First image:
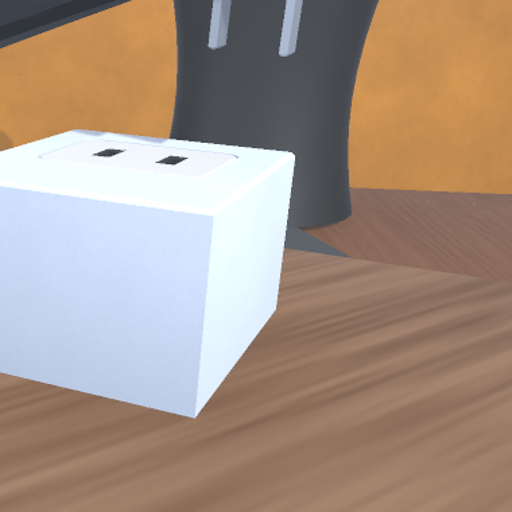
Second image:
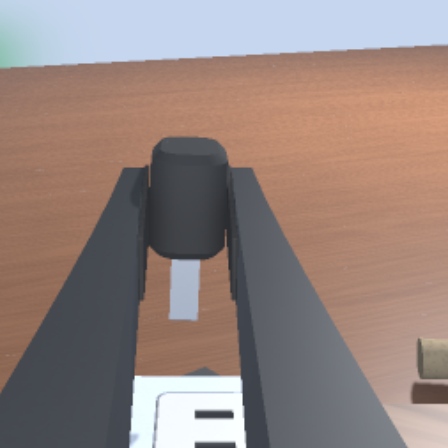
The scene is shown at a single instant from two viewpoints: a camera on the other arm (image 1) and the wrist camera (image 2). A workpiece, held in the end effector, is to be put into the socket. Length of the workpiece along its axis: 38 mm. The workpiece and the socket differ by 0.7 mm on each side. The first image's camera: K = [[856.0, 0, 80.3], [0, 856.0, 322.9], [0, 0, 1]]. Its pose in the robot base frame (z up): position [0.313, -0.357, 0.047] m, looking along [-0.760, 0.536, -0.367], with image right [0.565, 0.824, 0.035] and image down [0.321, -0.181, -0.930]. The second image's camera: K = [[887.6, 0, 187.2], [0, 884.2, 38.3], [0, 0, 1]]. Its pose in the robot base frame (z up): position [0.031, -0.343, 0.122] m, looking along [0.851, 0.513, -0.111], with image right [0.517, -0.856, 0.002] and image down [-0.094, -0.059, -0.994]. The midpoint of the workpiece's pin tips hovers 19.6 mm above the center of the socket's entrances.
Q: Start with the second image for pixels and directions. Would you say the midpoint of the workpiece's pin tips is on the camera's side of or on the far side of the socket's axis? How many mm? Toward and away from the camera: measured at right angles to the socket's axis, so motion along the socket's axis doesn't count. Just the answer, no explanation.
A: far side, 17 mm

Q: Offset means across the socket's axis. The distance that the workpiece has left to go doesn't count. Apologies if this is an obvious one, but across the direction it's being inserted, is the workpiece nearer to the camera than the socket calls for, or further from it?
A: further

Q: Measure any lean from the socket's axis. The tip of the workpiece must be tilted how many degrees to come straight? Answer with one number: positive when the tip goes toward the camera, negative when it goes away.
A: -2°

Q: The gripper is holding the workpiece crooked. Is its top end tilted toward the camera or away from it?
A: away

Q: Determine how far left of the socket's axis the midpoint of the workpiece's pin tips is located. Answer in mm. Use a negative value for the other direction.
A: 7

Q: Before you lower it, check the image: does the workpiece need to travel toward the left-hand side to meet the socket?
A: No

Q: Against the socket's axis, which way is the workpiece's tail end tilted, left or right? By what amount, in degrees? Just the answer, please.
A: right, 2°

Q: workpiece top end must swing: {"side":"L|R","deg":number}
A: {"side":"L","deg":2}
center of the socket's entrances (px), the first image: (140, 156)
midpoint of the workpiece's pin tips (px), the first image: (251, 51)
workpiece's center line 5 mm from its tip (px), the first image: (255, 21)
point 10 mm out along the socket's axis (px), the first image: (143, 101)
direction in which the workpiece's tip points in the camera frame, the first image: [-0.06, 0.91, 0.41]
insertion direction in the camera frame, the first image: [-0.03, 0.93, 0.37]
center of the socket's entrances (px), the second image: (214, 430)
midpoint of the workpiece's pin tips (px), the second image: (183, 309)
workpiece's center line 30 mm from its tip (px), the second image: (188, 181)
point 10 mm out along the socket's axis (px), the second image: (215, 386)
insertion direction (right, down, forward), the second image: [0.00, 0.99, 0.11]
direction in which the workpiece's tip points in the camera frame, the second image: [-0.04, 1.00, 0.07]
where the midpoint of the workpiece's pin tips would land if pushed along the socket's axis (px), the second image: (183, 389)
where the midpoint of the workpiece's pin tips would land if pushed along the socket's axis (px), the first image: (240, 160)
